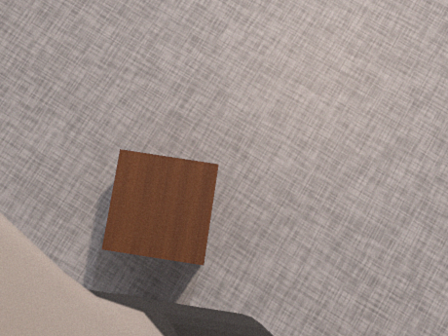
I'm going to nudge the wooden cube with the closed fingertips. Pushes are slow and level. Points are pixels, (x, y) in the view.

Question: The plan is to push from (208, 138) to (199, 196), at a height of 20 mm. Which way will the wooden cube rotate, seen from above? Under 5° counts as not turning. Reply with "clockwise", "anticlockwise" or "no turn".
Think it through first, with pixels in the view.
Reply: In the view, it goes mostly down.
The center of mass is at (163, 210).
The push's line passes right of the center of mass.
Pushing down, right of the center of mass, turns it clockwise.
Answer: clockwise
